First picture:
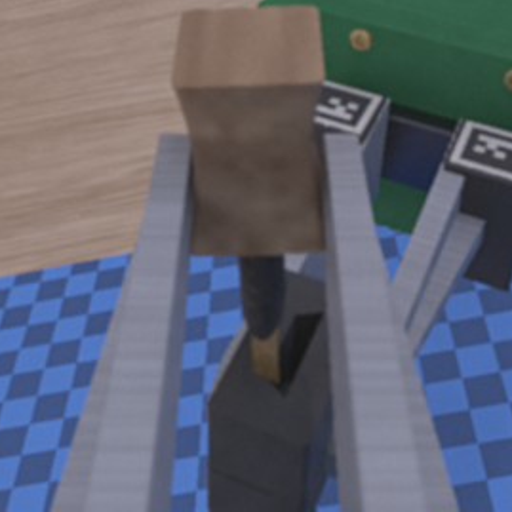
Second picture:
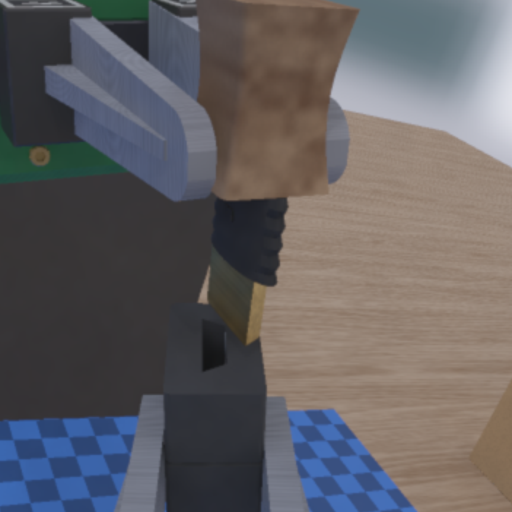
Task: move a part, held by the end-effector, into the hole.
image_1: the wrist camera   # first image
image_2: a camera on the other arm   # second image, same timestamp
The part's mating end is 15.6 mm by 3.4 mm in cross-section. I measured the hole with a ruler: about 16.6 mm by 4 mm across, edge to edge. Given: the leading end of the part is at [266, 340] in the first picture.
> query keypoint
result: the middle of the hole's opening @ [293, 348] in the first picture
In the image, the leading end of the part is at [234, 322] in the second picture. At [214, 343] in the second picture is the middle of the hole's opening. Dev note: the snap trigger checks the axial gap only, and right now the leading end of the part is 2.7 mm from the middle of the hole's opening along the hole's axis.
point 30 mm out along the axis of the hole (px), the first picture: [304, 191]
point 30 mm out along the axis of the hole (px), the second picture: [216, 164]
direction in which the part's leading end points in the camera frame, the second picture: [-0.10, 0.90, 0.42]
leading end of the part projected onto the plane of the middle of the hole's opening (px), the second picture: [234, 336]
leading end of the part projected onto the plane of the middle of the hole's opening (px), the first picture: [265, 353]
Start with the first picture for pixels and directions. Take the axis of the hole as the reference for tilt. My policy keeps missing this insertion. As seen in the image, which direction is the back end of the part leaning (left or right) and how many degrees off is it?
Left, 5 degrees
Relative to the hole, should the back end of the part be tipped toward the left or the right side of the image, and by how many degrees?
Toward the right side, 5 degrees
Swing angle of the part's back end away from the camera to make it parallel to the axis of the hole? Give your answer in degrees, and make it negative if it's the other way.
-1
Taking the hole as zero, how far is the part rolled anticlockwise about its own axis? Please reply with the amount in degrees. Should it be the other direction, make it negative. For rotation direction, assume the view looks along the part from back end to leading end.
23
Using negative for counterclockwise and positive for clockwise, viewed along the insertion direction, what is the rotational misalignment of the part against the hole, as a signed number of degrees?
-23°
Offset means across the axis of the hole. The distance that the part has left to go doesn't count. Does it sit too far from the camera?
No.
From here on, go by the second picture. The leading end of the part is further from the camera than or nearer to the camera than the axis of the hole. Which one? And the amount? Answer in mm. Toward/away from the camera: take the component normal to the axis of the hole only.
further, 2.5 mm
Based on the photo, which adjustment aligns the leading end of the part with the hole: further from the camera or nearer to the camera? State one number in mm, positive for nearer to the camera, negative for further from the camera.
2.5
